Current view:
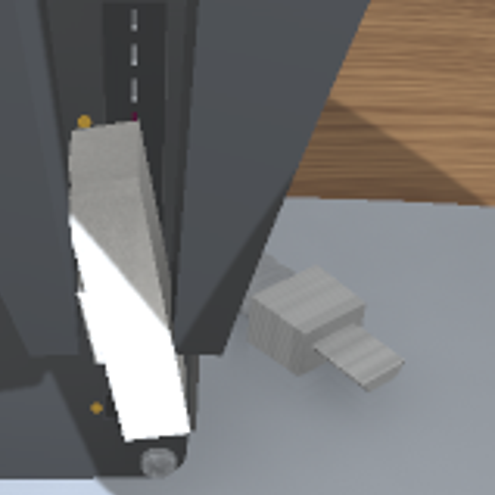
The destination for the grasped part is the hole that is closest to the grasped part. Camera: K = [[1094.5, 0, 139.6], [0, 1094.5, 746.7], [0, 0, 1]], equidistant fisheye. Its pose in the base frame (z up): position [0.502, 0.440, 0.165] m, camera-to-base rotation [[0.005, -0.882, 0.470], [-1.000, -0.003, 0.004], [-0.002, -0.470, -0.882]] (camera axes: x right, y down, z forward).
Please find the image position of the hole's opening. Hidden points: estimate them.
[134, 120]

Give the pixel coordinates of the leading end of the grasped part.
[132, 244]

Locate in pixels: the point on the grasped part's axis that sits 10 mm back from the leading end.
[131, 286]

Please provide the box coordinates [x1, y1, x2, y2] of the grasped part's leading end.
[72, 119, 183, 352]

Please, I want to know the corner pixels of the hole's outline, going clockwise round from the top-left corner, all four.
[100, 1], [167, 1], [163, 226], [106, 226]

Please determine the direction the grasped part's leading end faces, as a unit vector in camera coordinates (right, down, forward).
[0.00, -0.87, 0.49]

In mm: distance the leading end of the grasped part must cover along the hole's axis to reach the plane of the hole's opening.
20.6 mm

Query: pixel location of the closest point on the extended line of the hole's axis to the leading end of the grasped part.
[133, 193]

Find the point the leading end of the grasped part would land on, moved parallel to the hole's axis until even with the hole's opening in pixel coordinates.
[133, 167]

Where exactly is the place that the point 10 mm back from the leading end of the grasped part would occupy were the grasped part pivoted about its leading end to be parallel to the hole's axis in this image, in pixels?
[131, 287]

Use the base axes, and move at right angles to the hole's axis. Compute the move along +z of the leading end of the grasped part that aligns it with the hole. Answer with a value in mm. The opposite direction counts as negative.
+8.5

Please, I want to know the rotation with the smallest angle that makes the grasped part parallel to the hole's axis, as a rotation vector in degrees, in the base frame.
[0, -1, 0]

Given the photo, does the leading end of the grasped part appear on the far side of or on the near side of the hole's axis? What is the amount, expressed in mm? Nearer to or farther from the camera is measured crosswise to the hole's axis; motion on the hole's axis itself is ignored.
8.5 mm to the far side

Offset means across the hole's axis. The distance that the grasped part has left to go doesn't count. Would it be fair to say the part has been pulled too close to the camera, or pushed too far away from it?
pushed

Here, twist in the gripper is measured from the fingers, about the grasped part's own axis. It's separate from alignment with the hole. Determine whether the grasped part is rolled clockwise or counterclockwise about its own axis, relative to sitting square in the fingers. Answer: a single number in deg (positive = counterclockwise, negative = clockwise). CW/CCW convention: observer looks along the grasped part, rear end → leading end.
+9.7

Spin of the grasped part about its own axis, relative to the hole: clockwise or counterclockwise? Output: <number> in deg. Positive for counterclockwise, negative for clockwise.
+9.7

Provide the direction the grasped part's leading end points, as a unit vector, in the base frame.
[1.00, 0.00, -0.02]

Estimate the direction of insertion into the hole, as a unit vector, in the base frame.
[1.00, 0.00, 0.00]
